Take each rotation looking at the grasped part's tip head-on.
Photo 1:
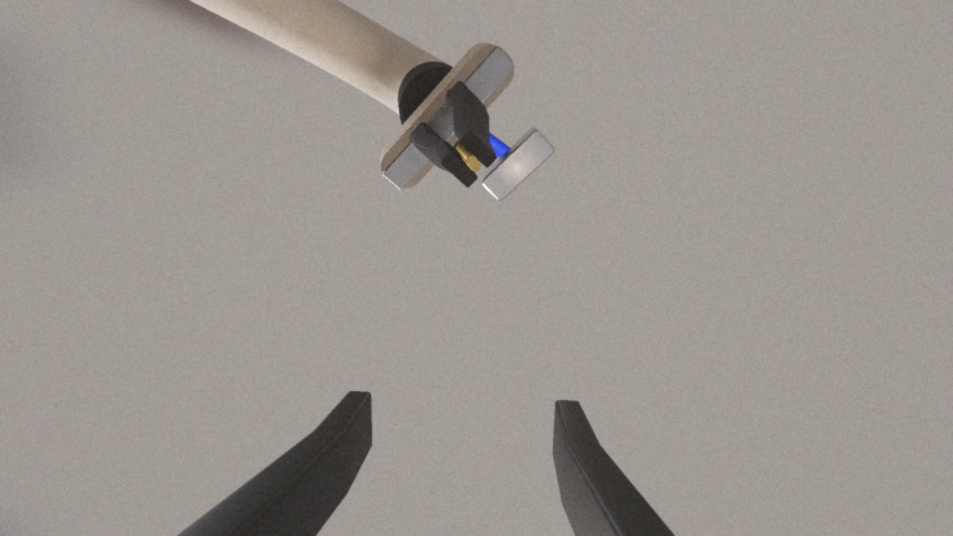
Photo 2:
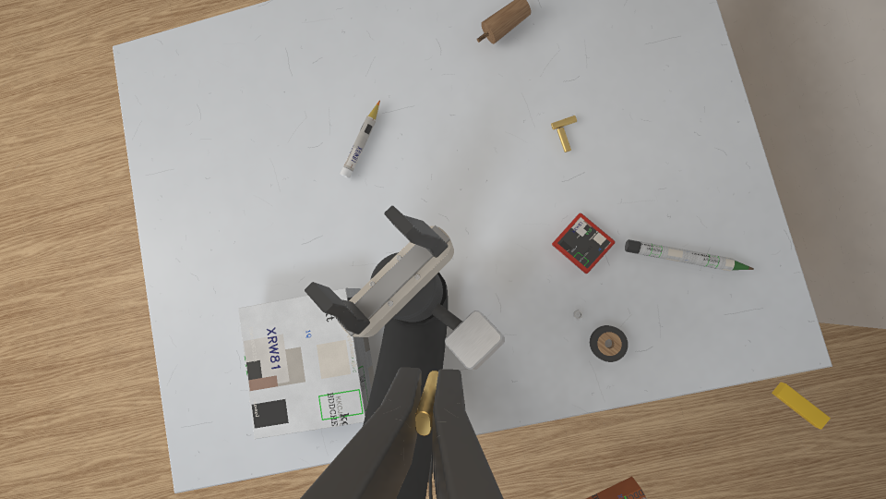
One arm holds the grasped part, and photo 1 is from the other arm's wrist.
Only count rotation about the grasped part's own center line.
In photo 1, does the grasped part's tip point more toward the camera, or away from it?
Toward

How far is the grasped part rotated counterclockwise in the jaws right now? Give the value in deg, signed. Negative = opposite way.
-5
